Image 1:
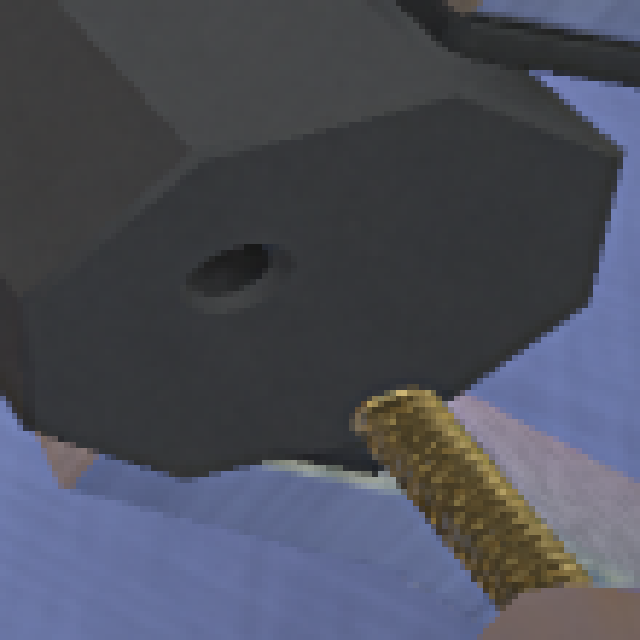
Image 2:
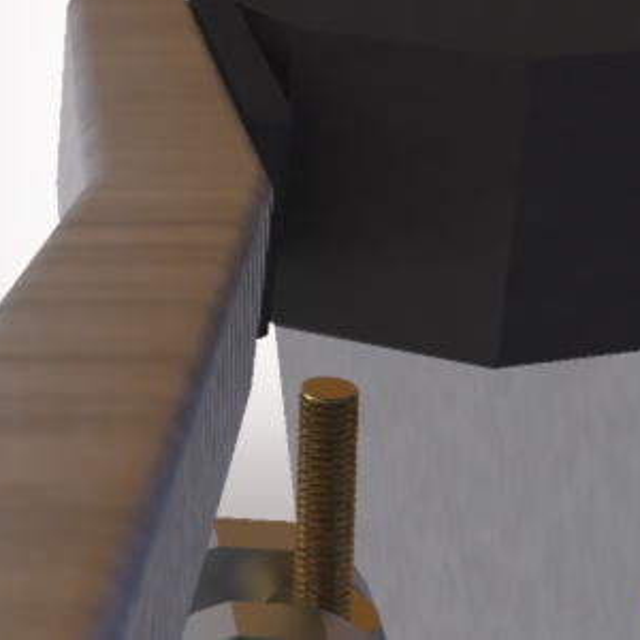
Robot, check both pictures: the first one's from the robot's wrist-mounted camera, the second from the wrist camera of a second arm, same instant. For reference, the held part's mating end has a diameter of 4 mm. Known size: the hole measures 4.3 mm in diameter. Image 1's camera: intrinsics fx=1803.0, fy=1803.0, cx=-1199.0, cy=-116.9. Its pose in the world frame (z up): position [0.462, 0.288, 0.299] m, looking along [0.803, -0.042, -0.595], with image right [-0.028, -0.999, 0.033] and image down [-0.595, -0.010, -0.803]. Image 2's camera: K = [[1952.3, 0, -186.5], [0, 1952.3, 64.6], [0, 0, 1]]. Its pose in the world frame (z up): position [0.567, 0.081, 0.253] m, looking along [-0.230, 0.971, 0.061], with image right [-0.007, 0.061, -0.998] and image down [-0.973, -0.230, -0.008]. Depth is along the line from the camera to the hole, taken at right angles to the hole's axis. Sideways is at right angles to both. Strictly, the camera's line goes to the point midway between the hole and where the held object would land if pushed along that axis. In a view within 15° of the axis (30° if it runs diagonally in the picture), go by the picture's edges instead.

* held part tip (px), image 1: (393, 410)
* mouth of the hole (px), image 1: (237, 279)
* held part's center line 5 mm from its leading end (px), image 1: (466, 498)
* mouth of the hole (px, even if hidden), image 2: (383, 236)
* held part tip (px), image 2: (329, 387)
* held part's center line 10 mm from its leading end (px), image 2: (324, 523)
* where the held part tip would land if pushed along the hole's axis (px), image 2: (343, 232)
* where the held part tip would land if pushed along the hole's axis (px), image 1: (250, 248)
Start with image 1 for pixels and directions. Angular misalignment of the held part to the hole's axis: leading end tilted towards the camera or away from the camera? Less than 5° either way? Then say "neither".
neither
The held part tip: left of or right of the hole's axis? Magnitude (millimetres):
1.5 mm right
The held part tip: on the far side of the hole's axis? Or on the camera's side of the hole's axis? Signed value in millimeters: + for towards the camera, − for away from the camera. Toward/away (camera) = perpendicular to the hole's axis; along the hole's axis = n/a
2.0
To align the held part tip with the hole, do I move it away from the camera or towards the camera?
away
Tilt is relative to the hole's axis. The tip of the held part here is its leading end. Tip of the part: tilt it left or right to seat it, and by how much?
Left by 2°
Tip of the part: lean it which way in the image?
Left
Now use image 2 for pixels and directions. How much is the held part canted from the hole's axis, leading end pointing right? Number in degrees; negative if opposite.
-3
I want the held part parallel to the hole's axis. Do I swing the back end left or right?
left
